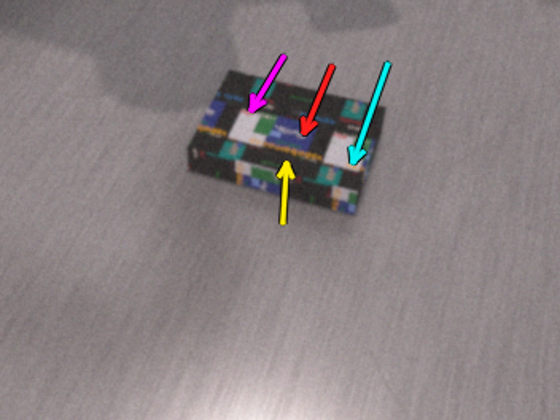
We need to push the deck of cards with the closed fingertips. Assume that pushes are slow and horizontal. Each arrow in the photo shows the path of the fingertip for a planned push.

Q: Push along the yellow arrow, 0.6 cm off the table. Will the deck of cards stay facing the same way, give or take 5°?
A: Yes.
